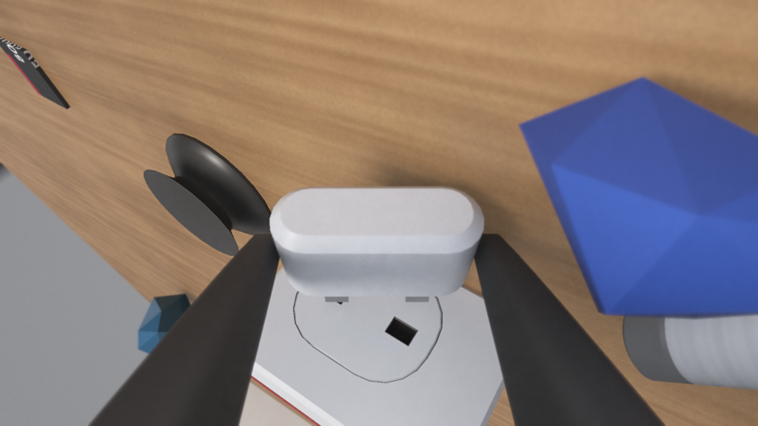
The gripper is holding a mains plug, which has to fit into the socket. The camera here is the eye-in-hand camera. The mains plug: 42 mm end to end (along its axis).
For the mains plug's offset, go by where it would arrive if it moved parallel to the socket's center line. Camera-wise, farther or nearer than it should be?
Farther
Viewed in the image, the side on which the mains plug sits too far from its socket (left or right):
Right
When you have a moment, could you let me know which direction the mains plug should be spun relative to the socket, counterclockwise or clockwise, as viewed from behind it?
Clockwise
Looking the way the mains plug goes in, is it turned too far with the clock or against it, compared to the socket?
Against it
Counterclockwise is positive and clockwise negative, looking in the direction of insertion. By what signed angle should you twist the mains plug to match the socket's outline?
-32.6°
